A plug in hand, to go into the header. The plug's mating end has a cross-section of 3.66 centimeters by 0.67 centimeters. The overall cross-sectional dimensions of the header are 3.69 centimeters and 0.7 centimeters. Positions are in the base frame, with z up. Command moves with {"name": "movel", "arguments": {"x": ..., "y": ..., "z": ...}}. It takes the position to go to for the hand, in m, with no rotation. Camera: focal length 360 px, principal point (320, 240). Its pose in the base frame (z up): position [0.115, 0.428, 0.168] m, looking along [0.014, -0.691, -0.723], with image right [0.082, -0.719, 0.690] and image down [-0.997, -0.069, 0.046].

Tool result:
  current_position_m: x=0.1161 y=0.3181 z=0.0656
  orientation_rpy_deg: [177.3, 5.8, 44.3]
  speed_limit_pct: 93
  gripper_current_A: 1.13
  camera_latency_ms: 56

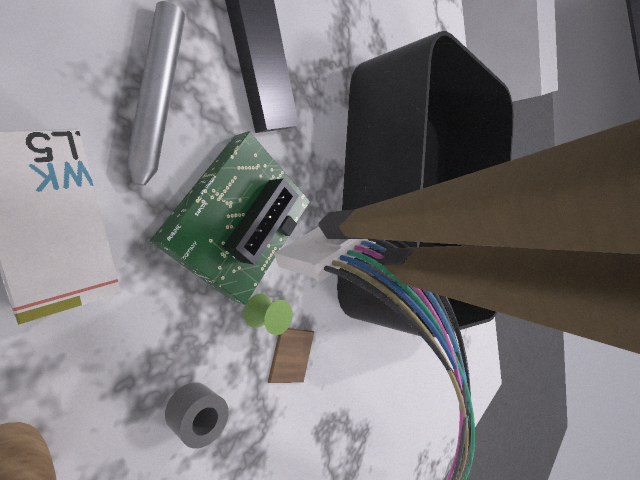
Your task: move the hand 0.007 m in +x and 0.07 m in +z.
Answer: {"name": "movel", "arguments": {"x": 0.1231, "y": 0.3181, "z": 0.1356}}
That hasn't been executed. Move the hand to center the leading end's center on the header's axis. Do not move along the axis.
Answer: {"name": "movel", "arguments": {"x": 0.1244, "y": 0.3252, "z": 0.0656}}
